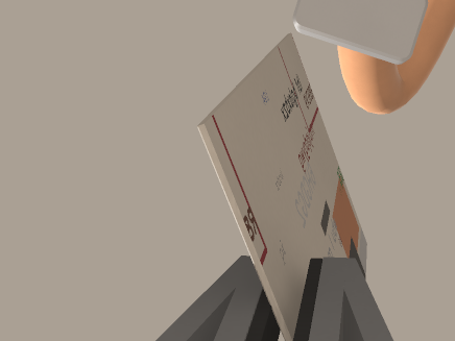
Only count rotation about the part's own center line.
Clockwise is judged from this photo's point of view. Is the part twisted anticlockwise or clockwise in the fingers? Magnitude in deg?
Anticlockwise, 20°
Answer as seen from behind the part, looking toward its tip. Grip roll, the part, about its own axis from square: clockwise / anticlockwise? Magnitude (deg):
Anticlockwise, 20°
